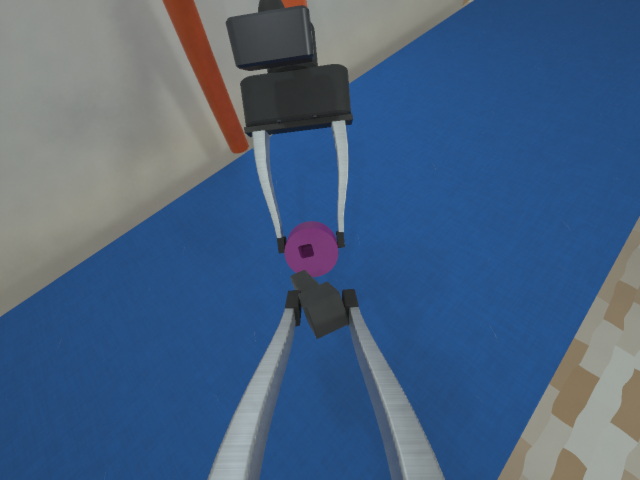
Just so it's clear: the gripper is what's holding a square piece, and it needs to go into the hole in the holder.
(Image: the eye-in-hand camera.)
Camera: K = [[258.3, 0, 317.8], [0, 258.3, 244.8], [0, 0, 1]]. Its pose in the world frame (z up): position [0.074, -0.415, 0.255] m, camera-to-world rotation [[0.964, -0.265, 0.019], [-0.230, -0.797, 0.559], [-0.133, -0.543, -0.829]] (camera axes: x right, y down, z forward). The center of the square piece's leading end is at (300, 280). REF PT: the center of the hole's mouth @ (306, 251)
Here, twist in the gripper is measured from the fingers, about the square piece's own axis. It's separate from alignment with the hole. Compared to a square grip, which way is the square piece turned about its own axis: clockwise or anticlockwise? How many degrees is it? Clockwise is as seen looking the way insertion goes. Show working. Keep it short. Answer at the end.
Across its leading end, its midline runs from (292, 283) to (308, 276)
Square in the fingers, that would run from (291, 281) to (309, 279)
So it's rolled about 18° anticlockwise
Final answer: Anticlockwise, 18°

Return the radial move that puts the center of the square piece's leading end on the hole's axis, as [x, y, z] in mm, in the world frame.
[1.5, -0.9, -1.0]

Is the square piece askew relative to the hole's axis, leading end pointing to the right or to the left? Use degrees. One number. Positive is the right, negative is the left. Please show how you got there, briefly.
Leading end at (300, 280)
50 mm back along its center line: (317, 301)
If it were straight, that would be at (295, 322)
The difference has a component of 18.9 px to the right
At about 1.65 px/mm, that's 18.9 / 1.65 = 11.5 mm
Its tail end leans asin(11.5 / 50) = 13° that way, so its leading end points to the left
Final answer: -13

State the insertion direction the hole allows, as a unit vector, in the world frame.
[0.12, 0.82, -0.56]

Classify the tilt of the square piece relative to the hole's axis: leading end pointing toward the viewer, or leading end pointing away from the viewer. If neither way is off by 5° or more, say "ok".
Away

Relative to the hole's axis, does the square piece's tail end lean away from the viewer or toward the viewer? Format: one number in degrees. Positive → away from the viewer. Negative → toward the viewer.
-17

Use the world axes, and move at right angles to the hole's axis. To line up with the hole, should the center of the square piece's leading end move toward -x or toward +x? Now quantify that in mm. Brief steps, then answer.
Move to the right ≈ 1.9 mm, along [0.93, -0.29, -0.23]
Move away from the viewer ≈ 0.7 mm, along [-0.36, -0.49, -0.80]
x: 1.9 × 0.93 + 0.7 × -0.36 = 1.5 mm
Final answer: +x, 1.5 mm

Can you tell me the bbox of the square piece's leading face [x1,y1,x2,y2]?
[289, 269, 311, 291]

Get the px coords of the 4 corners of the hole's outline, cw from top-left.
(297, 246), (311, 243), (314, 255), (301, 258)

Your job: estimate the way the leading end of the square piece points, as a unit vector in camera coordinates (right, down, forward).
[-0.26, -0.12, 0.96]

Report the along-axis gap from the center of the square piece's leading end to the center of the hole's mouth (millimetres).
59.1 mm

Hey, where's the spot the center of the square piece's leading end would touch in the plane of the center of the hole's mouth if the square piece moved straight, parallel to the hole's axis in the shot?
(304, 250)
